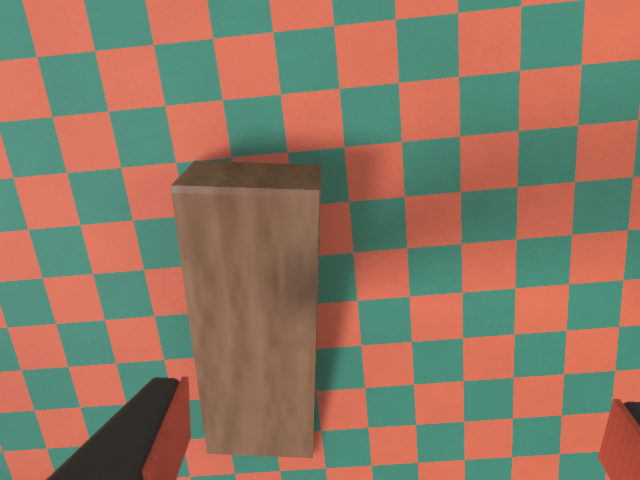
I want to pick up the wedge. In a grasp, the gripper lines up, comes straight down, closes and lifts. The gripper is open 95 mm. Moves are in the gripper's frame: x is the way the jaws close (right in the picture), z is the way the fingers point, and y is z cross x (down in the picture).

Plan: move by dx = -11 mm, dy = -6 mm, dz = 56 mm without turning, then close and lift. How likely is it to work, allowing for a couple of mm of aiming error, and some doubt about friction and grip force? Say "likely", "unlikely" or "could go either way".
could go either way

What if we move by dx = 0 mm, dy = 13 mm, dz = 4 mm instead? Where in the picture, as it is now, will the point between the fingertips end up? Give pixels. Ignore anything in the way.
(390, 451)

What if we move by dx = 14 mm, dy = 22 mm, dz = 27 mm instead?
(429, 421)

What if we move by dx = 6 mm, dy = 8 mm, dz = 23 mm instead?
(407, 389)

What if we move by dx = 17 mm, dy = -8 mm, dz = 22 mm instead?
(457, 340)

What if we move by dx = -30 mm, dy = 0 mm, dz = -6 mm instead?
(261, 427)
